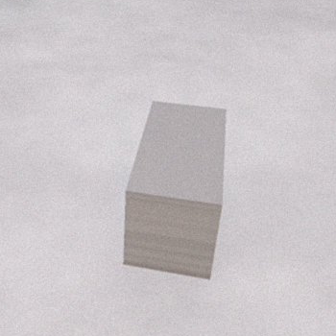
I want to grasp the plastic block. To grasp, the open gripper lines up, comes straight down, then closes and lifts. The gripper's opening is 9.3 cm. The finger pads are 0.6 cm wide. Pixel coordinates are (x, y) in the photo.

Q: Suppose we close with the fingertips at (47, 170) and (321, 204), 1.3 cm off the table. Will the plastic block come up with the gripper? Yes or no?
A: Yes
